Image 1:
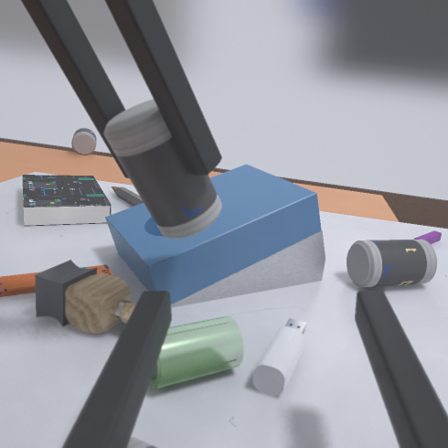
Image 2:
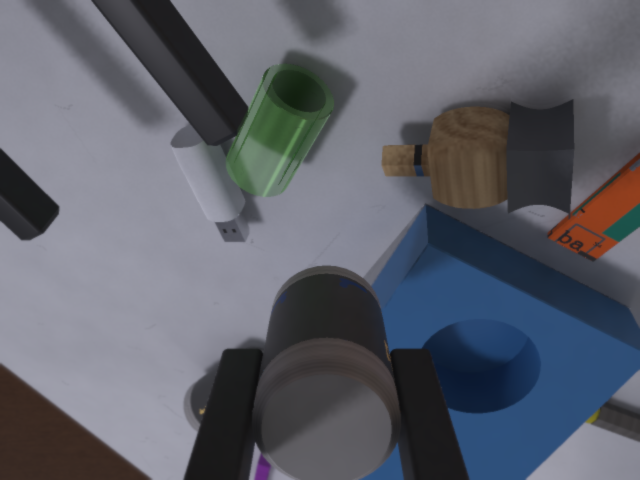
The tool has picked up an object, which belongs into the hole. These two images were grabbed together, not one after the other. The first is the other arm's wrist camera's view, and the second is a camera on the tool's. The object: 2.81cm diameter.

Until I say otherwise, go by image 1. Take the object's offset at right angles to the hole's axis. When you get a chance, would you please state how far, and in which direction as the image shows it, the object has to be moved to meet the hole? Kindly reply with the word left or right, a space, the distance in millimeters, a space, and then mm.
left 6.6 mm
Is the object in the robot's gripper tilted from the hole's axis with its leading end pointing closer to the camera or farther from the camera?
farther
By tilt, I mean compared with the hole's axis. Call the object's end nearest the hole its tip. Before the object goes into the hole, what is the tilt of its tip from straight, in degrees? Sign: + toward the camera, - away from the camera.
-3°
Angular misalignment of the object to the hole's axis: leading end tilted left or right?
right
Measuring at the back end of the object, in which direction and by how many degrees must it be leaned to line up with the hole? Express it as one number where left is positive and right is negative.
-11°
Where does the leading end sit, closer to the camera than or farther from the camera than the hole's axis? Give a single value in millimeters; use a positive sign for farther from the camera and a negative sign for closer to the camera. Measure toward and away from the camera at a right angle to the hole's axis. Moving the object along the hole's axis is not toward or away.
-55.6
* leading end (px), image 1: (193,220)
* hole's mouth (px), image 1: (178,218)
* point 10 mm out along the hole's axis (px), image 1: (173,202)
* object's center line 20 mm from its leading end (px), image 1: (172,180)
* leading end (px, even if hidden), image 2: (326,313)
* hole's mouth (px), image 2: (477,368)
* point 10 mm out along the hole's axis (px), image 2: (481,390)
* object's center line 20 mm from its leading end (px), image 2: (326,351)
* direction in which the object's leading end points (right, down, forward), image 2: [0.00, -0.33, 0.94]
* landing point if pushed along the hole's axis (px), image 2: (334,266)
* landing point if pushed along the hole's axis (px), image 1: (204,265)
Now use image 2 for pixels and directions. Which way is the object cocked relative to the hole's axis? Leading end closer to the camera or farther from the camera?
farther
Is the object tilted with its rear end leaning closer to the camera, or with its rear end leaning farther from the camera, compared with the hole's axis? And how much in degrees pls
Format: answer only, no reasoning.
10 degrees closer
